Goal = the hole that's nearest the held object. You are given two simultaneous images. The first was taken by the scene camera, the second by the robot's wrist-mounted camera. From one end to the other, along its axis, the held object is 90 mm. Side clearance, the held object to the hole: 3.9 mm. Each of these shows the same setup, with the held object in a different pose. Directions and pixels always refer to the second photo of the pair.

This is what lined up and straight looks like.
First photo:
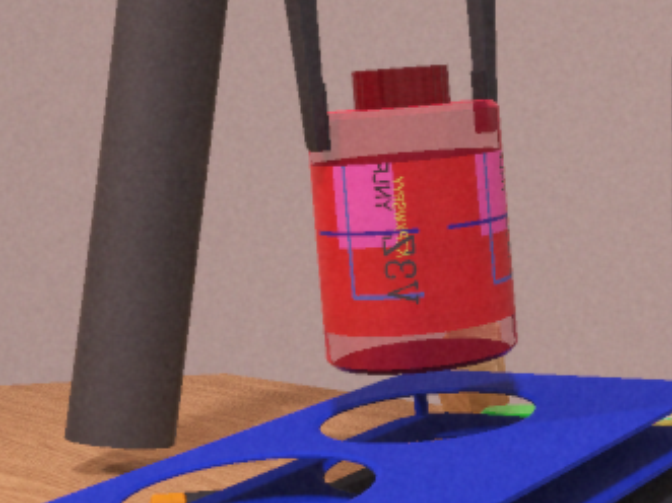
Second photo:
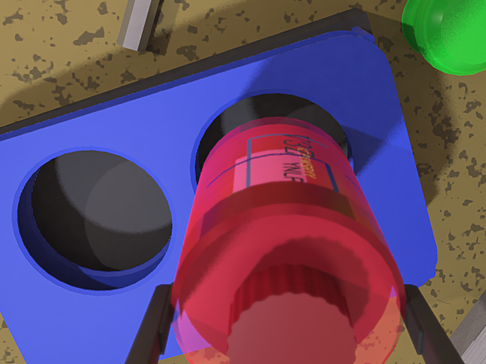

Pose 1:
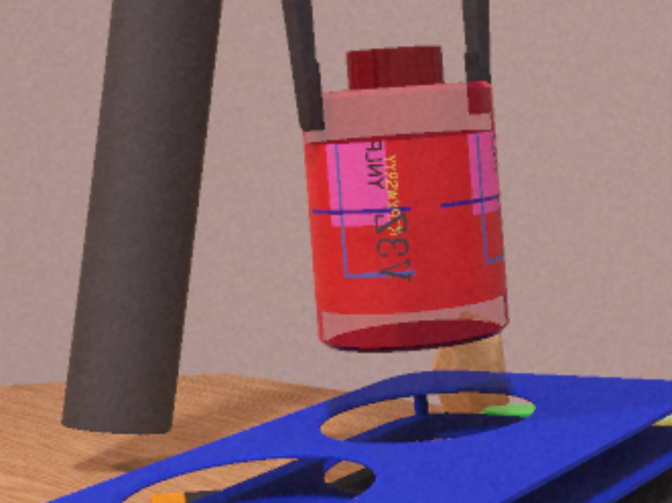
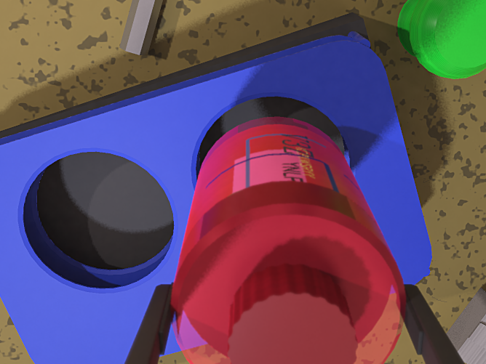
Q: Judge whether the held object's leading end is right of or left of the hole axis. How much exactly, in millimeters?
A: 0 mm
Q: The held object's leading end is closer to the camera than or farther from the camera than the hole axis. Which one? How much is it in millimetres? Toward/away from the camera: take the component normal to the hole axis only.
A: Closer, 3 mm
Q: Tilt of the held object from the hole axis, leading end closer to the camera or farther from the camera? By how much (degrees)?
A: Closer, 0.1°

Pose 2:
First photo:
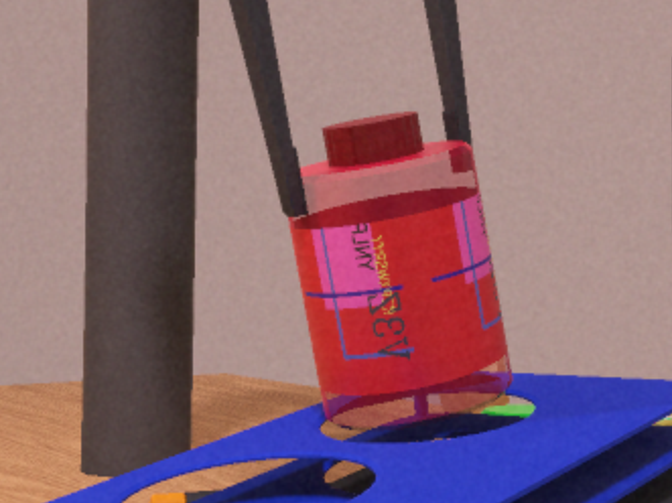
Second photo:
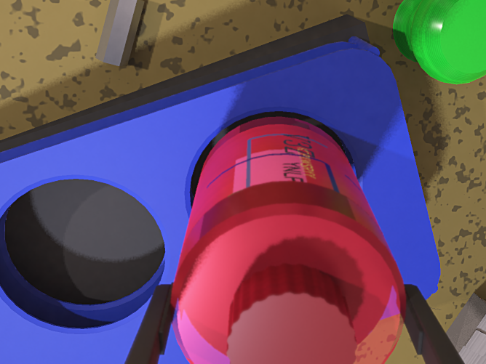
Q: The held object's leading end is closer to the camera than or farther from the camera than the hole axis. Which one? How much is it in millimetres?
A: Closer, 3 mm
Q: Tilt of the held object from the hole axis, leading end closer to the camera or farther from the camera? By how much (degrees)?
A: Farther, 2.8°

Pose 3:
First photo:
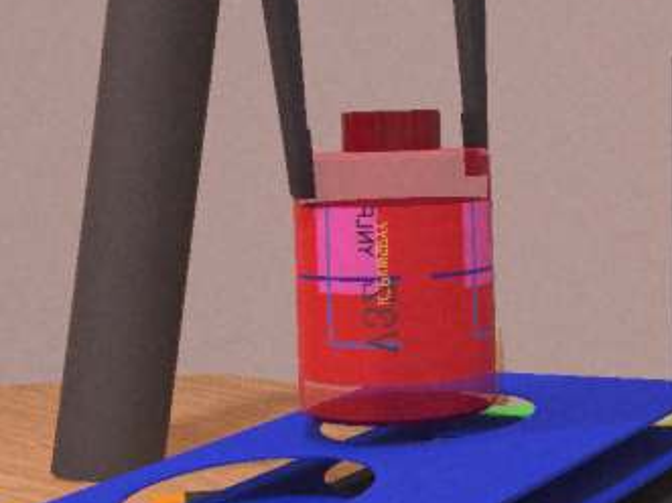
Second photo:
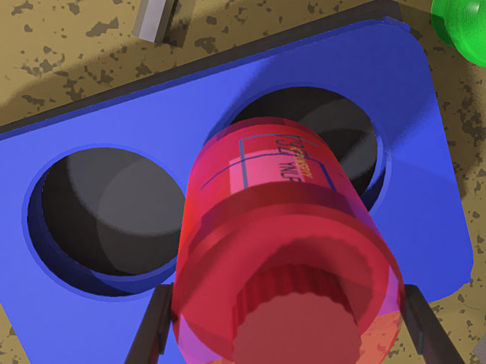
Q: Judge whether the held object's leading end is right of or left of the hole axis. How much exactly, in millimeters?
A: Left, 15 mm
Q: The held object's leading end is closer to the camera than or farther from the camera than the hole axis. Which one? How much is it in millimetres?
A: Farther, 4 mm
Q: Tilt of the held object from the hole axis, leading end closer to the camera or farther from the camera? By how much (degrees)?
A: Closer, 0.6°
